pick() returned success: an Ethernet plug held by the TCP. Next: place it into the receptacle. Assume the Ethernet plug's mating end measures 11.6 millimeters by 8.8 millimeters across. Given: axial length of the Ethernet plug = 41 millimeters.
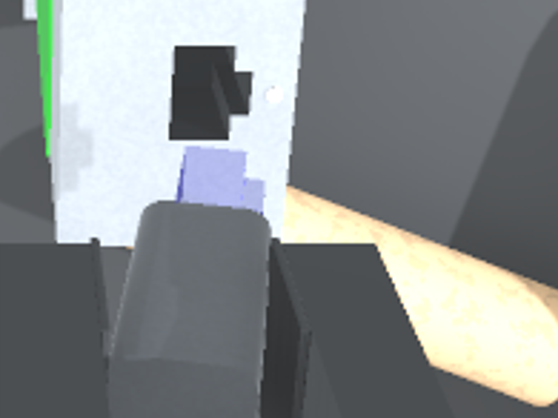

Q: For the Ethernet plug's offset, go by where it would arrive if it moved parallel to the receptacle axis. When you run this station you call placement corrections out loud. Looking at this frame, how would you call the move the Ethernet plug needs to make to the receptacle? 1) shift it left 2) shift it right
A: 2

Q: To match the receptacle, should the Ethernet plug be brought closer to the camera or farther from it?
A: Closer

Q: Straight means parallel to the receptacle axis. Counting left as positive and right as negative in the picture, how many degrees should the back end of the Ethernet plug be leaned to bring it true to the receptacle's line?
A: -11°
